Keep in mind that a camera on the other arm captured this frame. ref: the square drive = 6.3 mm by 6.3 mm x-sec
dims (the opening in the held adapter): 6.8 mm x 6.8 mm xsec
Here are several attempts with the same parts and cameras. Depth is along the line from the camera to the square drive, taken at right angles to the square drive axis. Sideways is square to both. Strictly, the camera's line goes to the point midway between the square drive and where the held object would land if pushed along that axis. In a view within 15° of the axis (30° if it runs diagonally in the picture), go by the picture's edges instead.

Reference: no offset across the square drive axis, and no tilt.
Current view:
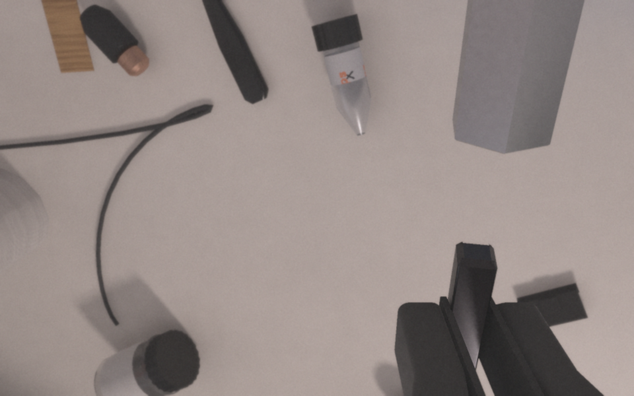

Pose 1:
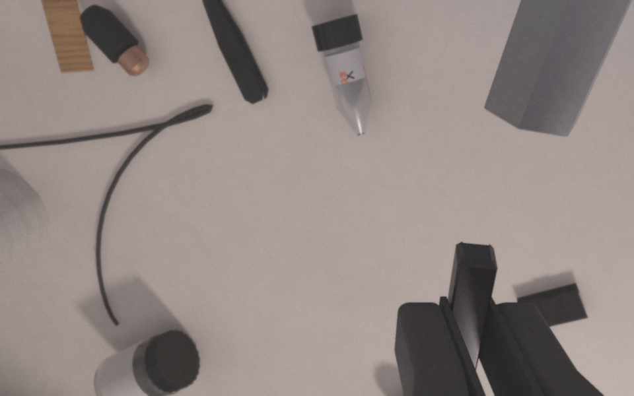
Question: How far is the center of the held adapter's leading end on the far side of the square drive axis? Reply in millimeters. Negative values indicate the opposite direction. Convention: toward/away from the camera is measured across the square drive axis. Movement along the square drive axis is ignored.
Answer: 8
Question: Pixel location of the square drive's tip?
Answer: (476, 251)
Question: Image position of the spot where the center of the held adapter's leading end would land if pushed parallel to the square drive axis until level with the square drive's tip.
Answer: (505, 230)

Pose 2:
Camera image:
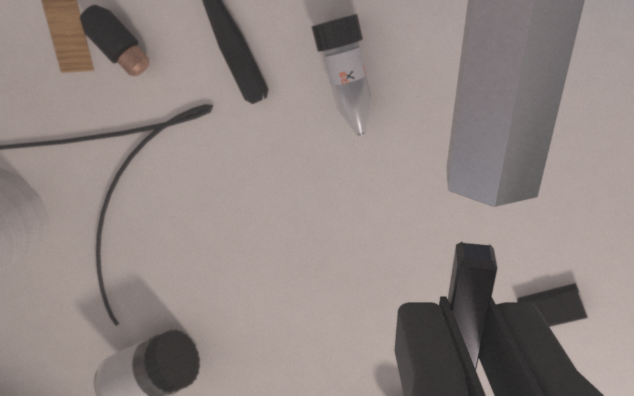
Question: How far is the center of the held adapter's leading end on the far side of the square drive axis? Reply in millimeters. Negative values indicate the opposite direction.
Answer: 0
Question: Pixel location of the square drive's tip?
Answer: (476, 251)
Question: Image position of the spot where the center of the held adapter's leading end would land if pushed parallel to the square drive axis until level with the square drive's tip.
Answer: (477, 251)

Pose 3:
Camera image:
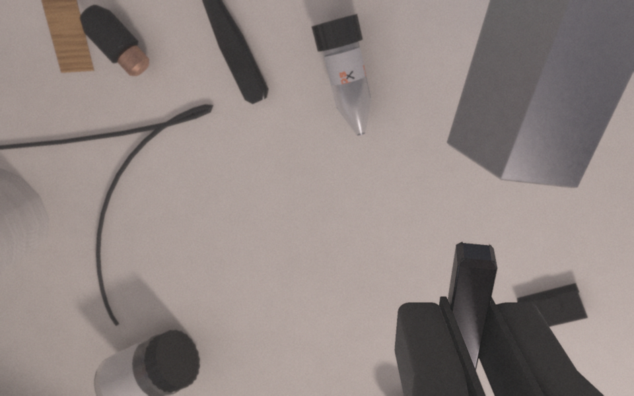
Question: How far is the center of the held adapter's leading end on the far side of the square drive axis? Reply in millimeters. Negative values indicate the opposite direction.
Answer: -22
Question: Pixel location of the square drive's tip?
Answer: (476, 251)
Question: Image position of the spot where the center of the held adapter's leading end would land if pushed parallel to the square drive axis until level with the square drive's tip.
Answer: (475, 350)

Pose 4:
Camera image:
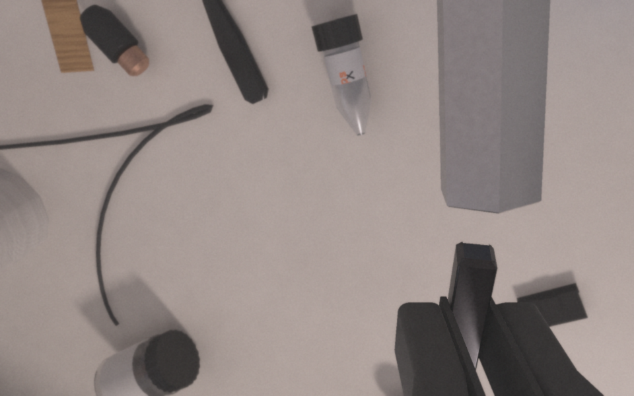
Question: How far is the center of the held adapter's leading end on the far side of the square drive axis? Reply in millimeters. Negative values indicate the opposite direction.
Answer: -5
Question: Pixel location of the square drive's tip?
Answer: (476, 251)
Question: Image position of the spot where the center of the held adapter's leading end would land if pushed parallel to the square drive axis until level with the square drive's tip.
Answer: (475, 267)

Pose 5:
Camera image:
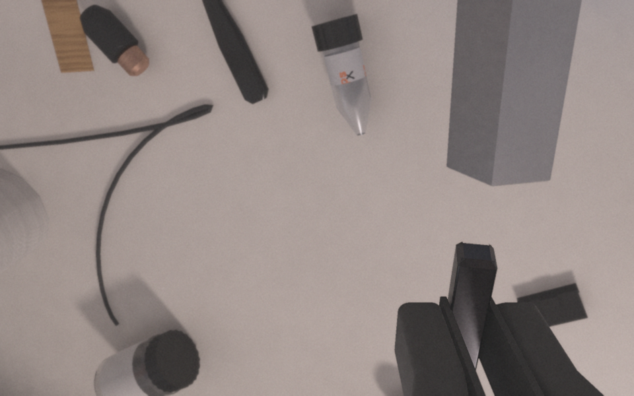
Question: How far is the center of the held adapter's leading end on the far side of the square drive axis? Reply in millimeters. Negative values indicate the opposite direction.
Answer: -8
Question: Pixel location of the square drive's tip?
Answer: (476, 251)
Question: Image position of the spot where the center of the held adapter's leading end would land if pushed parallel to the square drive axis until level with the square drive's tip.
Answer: (478, 281)

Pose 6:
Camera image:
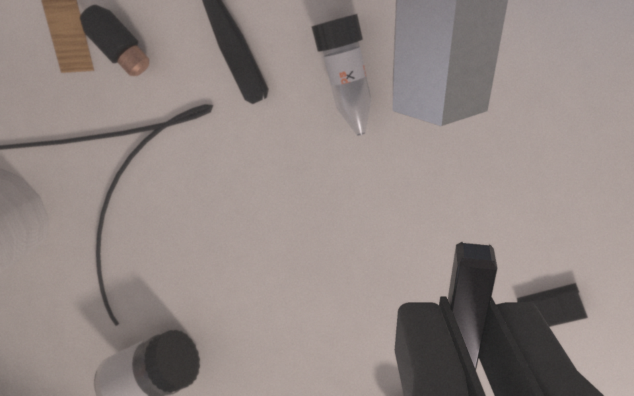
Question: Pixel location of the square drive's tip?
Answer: (476, 251)
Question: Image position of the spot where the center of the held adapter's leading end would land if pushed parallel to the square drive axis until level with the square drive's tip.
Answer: (421, 248)

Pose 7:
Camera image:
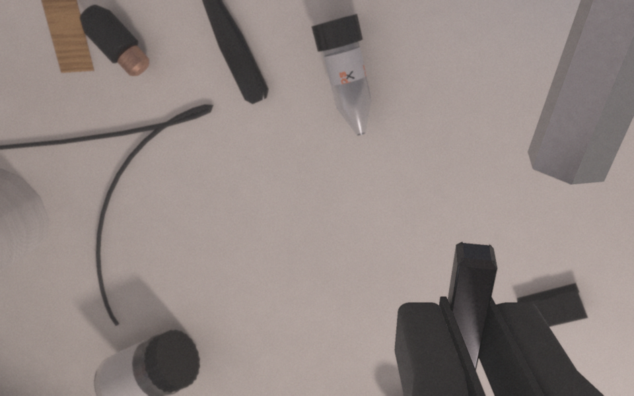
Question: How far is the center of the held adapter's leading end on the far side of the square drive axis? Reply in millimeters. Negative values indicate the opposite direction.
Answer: 25
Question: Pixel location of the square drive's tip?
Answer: (476, 251)
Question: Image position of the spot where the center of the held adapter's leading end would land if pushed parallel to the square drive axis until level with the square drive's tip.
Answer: (556, 194)
